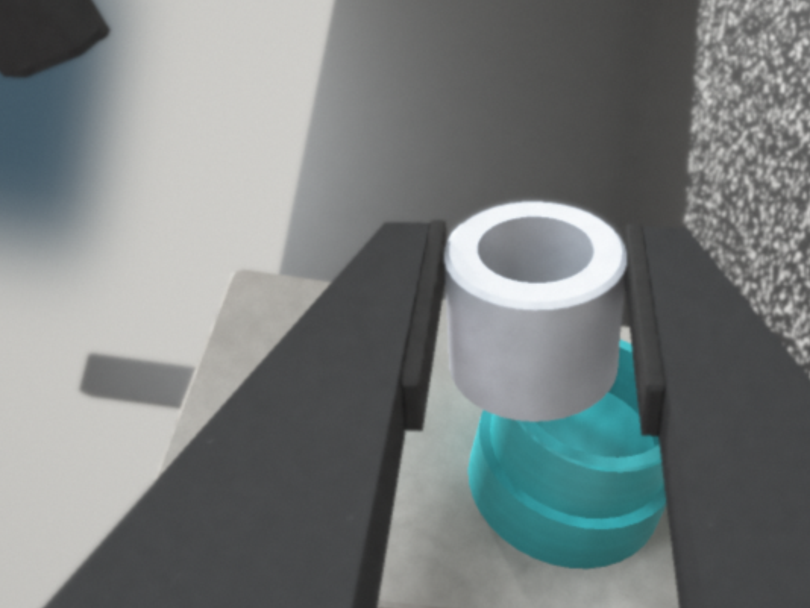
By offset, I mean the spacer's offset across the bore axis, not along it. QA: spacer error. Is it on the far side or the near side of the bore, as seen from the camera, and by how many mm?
Near side, 9.1 mm
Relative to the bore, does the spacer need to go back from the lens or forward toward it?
Back from the lens, 9.1 mm.
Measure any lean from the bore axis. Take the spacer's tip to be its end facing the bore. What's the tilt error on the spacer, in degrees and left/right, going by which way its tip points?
12° right
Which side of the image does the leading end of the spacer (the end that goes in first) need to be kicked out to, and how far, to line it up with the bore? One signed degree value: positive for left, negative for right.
12°
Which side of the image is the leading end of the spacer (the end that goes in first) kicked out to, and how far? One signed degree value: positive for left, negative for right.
-12°
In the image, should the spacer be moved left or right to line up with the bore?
Right
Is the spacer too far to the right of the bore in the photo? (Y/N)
N
